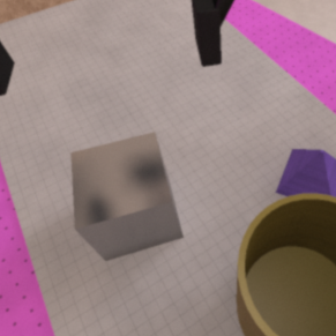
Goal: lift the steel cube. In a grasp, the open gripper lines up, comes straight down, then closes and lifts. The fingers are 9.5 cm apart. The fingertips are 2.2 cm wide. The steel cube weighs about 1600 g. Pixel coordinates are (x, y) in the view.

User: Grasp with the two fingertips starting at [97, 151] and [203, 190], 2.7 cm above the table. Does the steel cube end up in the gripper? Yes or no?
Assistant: No
